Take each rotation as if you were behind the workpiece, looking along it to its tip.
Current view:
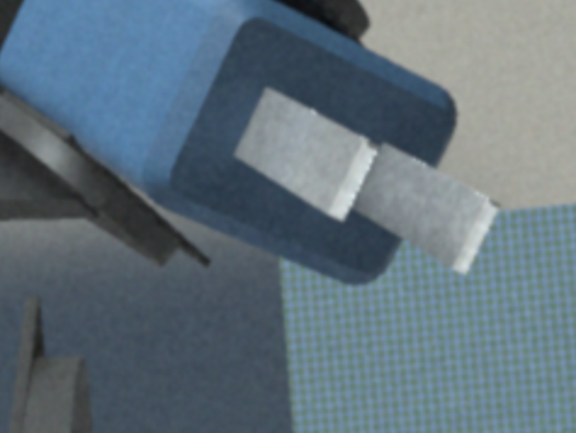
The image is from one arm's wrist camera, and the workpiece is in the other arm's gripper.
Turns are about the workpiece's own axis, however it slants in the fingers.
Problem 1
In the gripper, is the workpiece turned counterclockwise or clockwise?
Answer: Clockwise
